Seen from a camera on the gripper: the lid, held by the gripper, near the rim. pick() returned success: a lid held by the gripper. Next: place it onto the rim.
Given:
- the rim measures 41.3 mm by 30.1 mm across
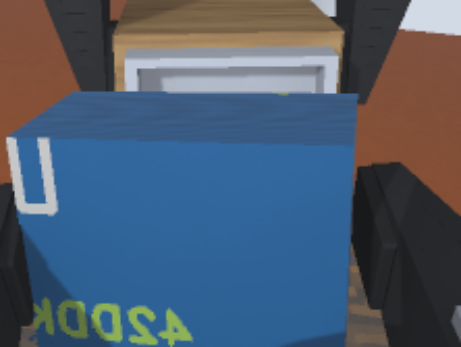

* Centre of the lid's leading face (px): (212,193)
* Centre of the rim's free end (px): (230,132)
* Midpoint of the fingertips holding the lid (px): (193,206)
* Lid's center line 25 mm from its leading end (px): (177,260)
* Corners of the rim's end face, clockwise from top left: (124,59), (339,56), (327,199), (130,201)
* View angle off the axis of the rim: 19.1 deg
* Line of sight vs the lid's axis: 25.1 deg
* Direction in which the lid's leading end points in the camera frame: [0.25, -0.39, 0.89]
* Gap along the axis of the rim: 25.3 mm
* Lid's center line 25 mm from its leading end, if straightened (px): (221,264)
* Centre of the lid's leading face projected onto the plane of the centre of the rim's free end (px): (207,143)

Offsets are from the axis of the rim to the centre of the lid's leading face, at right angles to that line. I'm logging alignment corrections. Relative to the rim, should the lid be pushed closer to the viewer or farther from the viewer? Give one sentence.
It should be pushed closer to the viewer.

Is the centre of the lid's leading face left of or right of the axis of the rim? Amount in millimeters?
Left, 4.9 mm

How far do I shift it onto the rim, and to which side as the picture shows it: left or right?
4.9 mm to the right

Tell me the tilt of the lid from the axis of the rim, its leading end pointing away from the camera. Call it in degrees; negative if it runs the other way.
3.1

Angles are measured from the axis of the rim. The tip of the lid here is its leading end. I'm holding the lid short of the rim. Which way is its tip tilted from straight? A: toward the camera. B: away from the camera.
B

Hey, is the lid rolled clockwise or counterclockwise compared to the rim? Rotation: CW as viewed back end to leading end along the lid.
Counterclockwise
